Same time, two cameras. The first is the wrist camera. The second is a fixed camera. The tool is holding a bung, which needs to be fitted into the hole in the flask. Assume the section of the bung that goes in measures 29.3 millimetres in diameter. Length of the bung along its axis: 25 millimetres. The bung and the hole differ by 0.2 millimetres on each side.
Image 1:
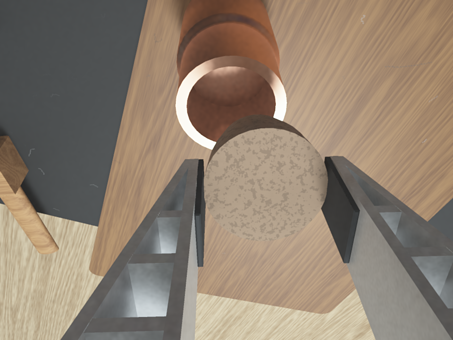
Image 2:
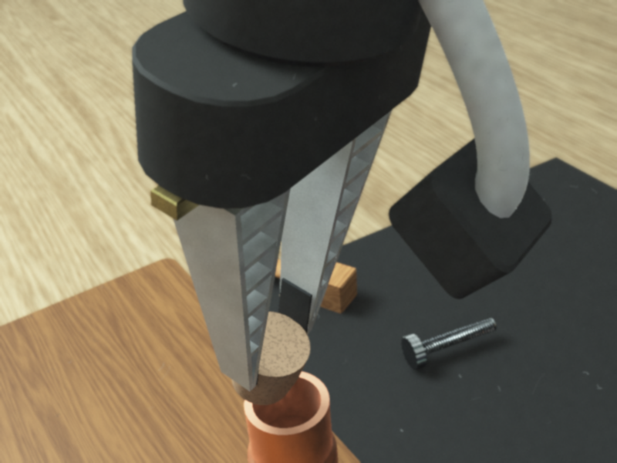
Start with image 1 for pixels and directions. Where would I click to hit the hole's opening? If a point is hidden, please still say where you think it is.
(231, 108)
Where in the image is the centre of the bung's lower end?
(256, 152)
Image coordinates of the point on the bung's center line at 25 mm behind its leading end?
(265, 187)
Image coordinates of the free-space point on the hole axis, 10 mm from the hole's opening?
(232, 125)
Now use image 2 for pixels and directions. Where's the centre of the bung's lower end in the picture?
(261, 379)
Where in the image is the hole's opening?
(286, 401)
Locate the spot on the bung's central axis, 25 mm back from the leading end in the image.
(270, 343)
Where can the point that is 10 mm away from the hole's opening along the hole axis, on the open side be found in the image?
(284, 384)
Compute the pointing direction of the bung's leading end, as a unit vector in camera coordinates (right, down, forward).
[-0.20, 0.69, 0.69]
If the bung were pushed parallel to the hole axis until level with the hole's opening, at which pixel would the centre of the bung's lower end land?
(264, 406)
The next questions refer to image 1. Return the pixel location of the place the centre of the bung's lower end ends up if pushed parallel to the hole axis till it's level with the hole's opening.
(252, 123)
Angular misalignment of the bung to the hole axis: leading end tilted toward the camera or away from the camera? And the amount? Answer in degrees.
Away, 18 degrees
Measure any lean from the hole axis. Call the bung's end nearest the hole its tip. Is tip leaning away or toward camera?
away
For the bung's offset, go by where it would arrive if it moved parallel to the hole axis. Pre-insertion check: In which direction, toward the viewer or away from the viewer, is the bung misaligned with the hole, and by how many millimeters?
Away from the viewer, 6.9 mm
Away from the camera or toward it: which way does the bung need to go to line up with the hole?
toward
